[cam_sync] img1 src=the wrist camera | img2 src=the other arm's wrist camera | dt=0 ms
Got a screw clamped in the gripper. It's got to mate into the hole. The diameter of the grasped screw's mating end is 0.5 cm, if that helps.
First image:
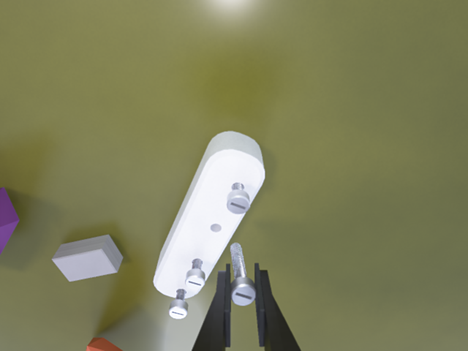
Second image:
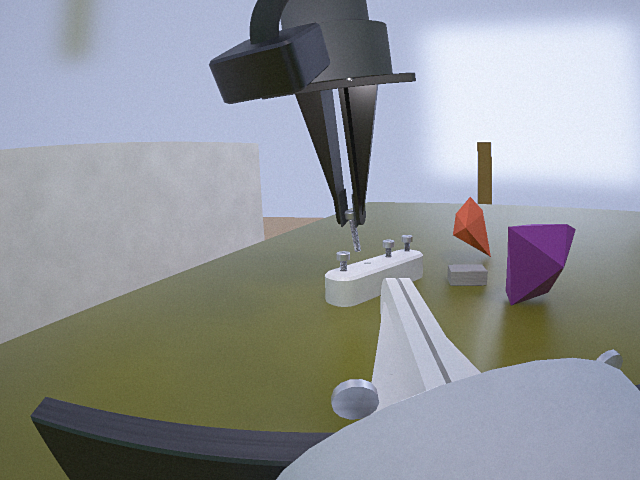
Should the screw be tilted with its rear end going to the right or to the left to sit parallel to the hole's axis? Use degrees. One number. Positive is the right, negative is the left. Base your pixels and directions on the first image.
-4
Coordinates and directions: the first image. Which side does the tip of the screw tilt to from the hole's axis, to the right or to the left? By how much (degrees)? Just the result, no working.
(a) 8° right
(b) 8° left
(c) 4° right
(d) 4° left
d
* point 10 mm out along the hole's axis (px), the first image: (215, 243)
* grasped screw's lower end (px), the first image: (235, 247)
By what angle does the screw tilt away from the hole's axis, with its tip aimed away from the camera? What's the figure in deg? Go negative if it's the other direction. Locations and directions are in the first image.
12
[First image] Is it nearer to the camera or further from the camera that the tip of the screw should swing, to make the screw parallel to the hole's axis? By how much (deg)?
12° nearer
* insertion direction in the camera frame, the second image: [0.05, 0.98, 0.20]
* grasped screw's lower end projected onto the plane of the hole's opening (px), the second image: (358, 260)
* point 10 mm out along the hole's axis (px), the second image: (367, 250)
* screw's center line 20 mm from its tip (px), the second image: (353, 226)
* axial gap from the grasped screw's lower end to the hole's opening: 8.1 mm
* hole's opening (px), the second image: (367, 263)
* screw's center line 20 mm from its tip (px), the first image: (240, 274)
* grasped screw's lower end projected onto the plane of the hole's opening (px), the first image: (235, 235)
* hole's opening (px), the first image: (215, 228)
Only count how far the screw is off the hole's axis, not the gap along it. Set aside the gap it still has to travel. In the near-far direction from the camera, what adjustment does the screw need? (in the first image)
Move it nearer the camera.
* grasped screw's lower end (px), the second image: (357, 250)
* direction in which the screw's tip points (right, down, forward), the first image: [-0.08, -0.33, 0.94]
